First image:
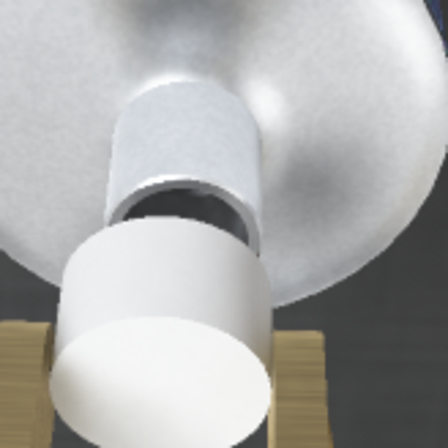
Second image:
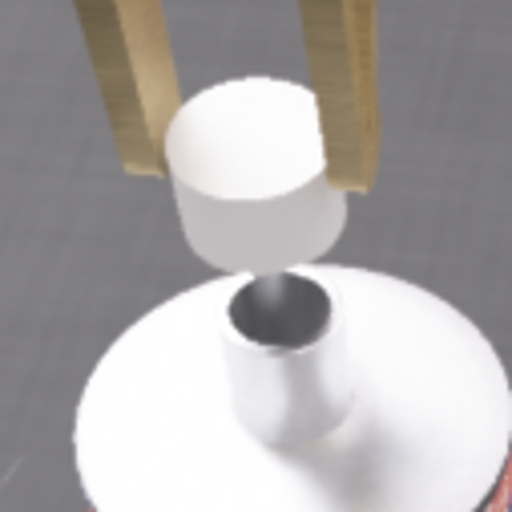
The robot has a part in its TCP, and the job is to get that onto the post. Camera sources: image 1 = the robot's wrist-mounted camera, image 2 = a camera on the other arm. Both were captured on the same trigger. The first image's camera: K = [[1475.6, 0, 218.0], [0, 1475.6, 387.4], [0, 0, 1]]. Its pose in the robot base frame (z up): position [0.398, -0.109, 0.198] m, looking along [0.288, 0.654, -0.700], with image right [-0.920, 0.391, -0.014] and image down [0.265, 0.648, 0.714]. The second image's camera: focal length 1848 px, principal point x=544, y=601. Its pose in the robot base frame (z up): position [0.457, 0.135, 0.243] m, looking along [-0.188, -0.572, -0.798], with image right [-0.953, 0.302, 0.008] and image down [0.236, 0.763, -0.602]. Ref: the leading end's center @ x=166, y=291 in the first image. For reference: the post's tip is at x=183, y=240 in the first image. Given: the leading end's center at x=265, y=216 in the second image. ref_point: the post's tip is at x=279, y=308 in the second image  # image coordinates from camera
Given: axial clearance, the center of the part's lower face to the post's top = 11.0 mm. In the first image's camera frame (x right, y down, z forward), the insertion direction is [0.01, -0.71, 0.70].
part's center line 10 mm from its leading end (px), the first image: x=161, y=375
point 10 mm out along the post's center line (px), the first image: x=179, y=310
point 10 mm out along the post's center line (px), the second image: x=270, y=244
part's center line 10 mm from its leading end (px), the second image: x=252, y=151
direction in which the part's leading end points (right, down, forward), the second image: [0.01, 0.55, 0.84]
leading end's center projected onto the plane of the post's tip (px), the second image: x=275, y=288
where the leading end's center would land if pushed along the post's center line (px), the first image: x=171, y=213
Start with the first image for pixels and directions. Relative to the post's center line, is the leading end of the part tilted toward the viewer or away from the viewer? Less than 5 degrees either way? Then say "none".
none
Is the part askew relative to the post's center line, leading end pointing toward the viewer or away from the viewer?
toward
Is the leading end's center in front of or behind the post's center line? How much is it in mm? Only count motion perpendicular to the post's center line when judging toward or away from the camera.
in front, 3 mm
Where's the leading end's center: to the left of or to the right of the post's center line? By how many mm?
left, 1 mm
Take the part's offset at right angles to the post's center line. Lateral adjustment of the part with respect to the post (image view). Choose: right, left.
Right
